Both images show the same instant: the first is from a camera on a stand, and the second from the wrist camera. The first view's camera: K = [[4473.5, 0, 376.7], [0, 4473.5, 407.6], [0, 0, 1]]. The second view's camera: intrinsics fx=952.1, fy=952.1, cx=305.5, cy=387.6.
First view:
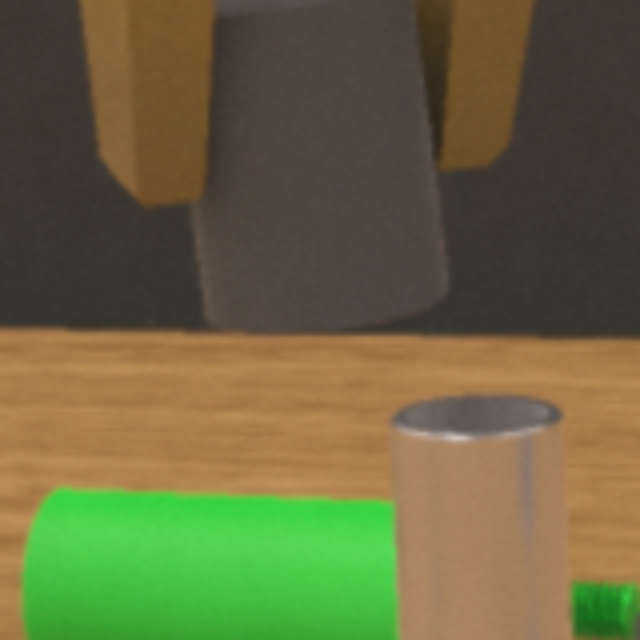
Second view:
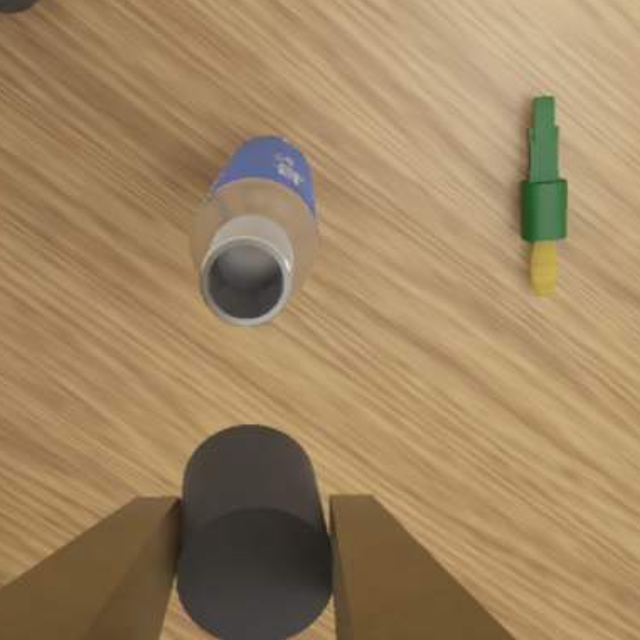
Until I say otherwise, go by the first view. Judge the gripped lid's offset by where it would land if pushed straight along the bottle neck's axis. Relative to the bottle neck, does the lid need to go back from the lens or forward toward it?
Forward toward the lens, 25 mm.
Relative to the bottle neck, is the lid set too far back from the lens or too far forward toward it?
Too far back from the lens, 25 mm.
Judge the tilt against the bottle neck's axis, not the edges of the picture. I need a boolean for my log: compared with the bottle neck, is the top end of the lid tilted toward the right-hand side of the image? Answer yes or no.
no
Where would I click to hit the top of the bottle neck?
(476, 414)
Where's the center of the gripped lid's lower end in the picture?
(328, 305)
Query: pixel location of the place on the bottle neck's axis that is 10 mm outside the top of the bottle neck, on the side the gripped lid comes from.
(471, 270)
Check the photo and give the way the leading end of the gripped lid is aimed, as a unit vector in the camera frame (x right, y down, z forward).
[0.12, 0.96, 0.25]
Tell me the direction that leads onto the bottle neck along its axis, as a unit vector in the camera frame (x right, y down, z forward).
[0.04, 0.97, 0.24]
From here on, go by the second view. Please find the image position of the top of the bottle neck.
(245, 282)
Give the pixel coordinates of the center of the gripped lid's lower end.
(249, 484)
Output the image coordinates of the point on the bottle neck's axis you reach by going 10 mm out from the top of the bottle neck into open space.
(241, 302)
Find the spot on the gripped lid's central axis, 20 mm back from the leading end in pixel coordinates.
(255, 562)
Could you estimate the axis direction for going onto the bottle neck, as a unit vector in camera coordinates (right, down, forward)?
[-0.01, -0.33, 0.94]
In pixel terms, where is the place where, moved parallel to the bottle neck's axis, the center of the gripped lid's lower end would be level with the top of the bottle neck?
(250, 476)
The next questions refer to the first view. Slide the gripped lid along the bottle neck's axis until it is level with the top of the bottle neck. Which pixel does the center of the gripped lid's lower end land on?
(329, 337)
